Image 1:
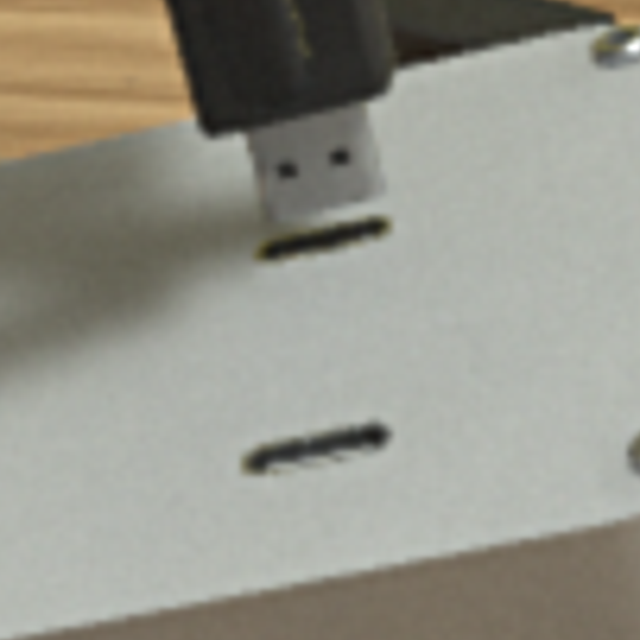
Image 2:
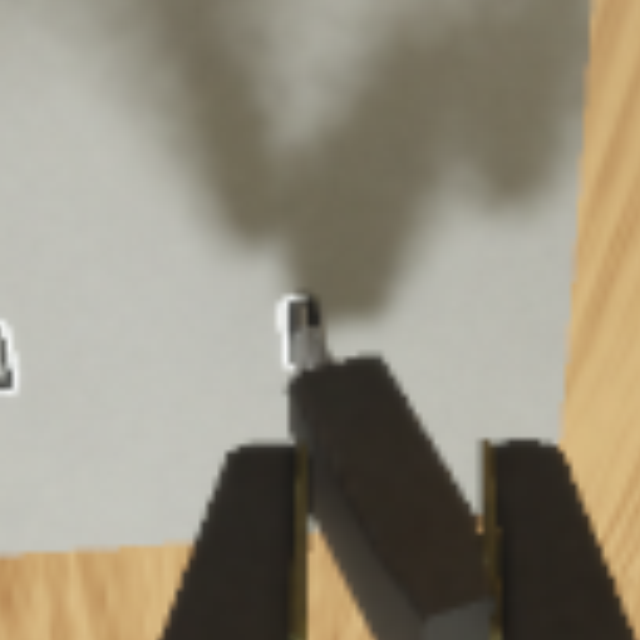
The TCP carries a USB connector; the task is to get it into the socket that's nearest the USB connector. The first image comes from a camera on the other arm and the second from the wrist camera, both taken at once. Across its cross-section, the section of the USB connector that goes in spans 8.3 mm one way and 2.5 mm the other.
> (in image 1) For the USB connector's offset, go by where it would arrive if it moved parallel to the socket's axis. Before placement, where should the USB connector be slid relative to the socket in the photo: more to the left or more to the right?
It should be slid more to the left.
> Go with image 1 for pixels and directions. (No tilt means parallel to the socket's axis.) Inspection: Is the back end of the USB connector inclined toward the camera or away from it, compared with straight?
The back end is inclined 16° away from the camera.
